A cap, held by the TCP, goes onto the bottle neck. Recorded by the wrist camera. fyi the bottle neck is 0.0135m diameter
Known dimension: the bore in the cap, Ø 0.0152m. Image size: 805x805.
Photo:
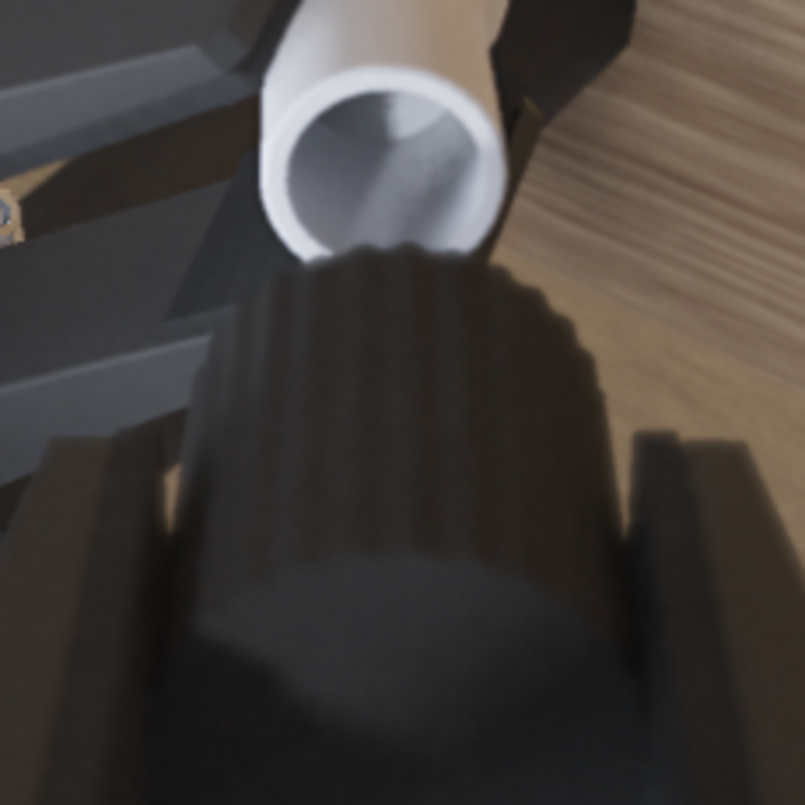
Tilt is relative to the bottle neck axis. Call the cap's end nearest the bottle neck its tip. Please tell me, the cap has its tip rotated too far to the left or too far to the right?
Too far to the right.
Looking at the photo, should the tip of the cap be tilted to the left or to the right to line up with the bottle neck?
To the left.
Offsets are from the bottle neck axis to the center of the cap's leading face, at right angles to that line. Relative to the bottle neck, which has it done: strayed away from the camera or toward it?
away
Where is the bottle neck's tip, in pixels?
(384, 179)
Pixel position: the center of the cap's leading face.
(397, 424)
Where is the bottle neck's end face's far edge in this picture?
(392, 285)
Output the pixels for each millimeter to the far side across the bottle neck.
16.2
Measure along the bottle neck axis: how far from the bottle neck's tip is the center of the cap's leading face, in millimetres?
20.3 mm
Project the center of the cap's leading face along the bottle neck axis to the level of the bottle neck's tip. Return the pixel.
(383, 222)
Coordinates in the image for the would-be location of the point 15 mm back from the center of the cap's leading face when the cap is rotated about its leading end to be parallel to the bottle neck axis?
(410, 622)
